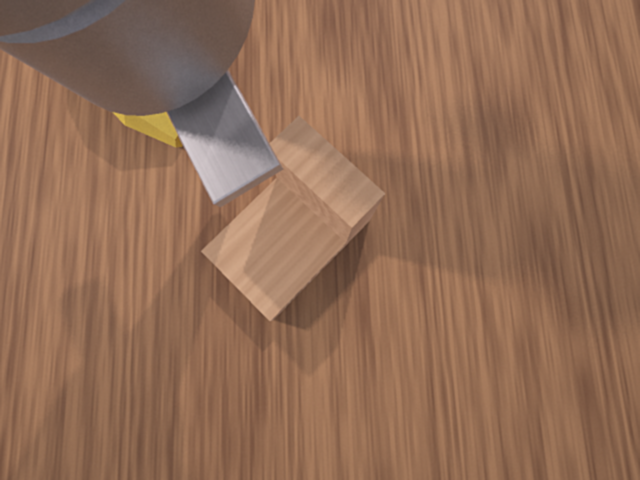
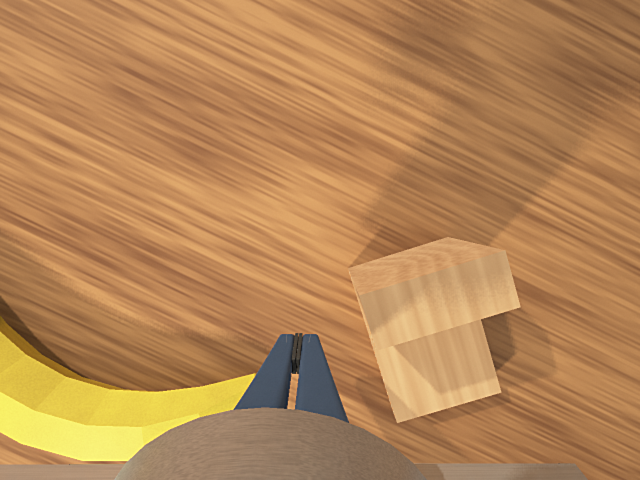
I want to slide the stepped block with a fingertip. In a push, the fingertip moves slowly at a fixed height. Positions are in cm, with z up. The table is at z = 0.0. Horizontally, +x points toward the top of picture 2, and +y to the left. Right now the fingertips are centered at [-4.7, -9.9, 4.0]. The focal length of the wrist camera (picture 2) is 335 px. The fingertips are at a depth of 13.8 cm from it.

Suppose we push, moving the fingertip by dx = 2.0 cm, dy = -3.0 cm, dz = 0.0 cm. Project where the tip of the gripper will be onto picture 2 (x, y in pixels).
[372, 292]

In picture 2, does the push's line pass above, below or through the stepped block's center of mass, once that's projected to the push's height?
Above it

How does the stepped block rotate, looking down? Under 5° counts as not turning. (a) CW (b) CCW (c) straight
a

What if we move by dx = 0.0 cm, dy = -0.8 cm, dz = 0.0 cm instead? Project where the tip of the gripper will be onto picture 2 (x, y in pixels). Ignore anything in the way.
[318, 340]

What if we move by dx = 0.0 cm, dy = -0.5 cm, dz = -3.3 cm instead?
[313, 314]

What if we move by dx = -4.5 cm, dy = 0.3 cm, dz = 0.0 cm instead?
[293, 442]

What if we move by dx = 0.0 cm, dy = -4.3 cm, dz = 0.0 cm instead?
[402, 340]

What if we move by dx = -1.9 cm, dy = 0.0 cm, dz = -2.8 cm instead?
[303, 354]

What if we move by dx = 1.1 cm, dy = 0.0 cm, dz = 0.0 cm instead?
[298, 314]
